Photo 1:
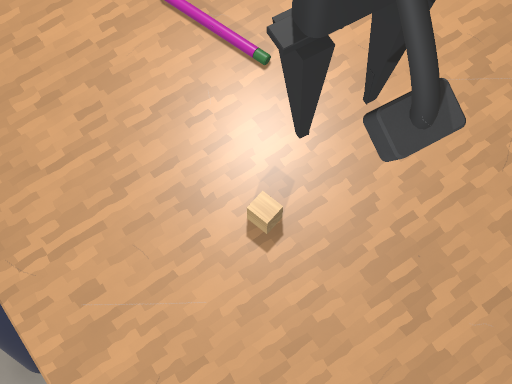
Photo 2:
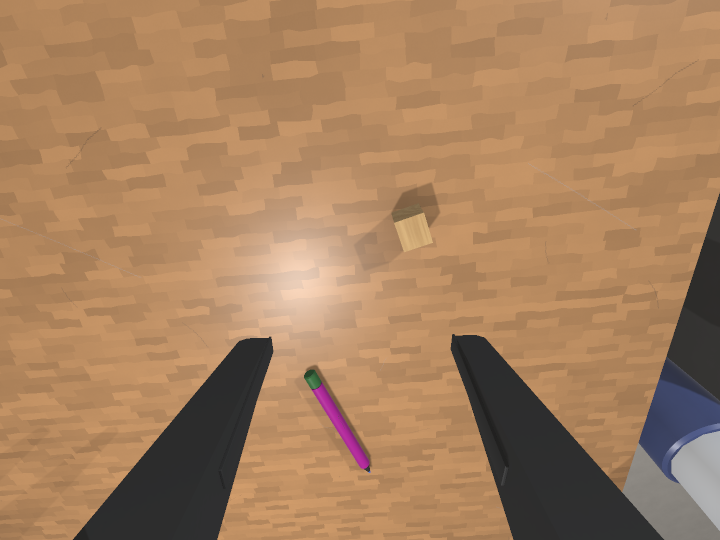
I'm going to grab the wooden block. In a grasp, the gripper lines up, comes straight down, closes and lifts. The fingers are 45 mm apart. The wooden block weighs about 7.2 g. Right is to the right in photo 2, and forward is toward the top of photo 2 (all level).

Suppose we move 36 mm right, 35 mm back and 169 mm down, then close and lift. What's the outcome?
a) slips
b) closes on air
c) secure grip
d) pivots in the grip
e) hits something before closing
c

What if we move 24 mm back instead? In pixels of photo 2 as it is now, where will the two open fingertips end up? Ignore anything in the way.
(281, 414) and (442, 411)

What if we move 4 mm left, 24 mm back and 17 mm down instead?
(281, 372) and (419, 370)
